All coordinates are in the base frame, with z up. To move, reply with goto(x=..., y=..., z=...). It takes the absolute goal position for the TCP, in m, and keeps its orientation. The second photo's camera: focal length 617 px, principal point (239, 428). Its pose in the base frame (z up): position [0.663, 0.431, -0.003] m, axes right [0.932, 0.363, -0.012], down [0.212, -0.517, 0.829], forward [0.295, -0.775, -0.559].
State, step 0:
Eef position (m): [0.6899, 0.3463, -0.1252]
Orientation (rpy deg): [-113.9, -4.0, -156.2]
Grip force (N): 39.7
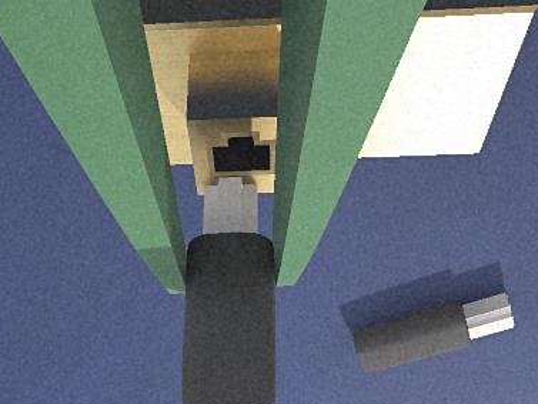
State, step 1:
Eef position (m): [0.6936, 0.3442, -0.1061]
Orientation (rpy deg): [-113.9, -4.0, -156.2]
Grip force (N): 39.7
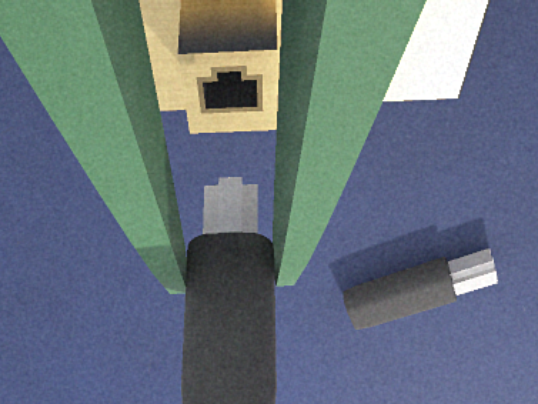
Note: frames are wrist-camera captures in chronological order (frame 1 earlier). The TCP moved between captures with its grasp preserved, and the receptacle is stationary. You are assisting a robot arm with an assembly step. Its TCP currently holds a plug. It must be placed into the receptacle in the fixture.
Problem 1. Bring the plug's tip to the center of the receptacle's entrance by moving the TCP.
goto(x=0.6884, y=0.3565, z=-0.1233)
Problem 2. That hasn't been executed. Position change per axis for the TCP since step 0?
[0.0037, -0.0021, 0.0191]
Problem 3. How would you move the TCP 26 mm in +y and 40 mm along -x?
goto(x=0.6536, y=0.3702, z=-0.1061)
